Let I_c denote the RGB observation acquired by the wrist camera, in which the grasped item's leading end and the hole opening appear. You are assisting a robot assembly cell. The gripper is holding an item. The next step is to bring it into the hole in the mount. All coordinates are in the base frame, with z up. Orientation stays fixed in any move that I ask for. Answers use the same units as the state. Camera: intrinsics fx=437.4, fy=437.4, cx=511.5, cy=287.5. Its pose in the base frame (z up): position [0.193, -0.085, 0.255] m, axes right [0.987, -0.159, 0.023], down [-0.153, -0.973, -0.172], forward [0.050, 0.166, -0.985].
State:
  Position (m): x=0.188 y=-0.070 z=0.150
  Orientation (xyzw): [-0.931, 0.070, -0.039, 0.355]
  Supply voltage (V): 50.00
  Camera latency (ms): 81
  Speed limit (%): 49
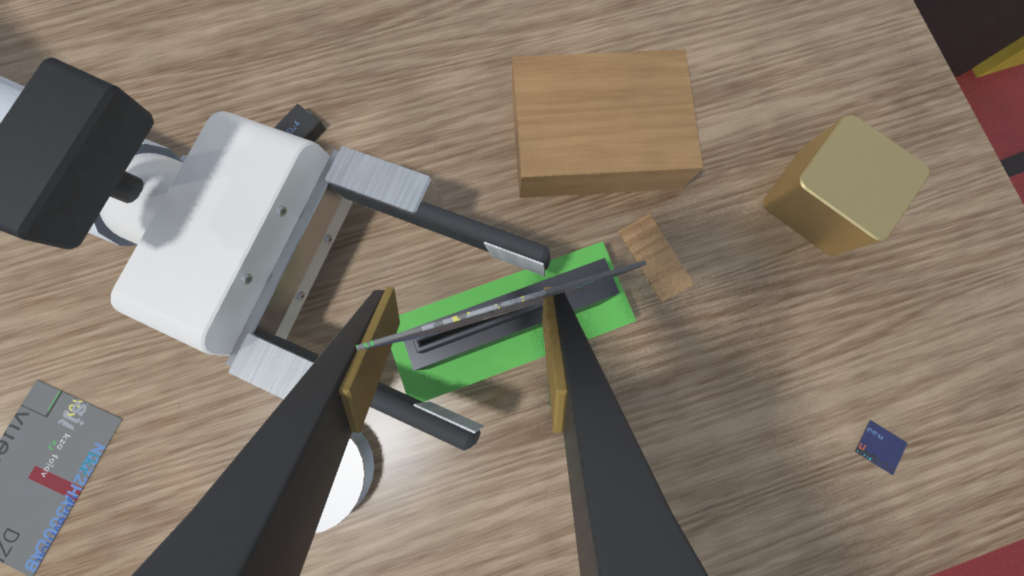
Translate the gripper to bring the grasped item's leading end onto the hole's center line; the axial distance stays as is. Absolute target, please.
x=0.181 y=-0.069 z=0.150

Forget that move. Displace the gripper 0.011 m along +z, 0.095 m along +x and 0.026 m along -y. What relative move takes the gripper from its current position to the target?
x=0.095 y=-0.026 z=0.011
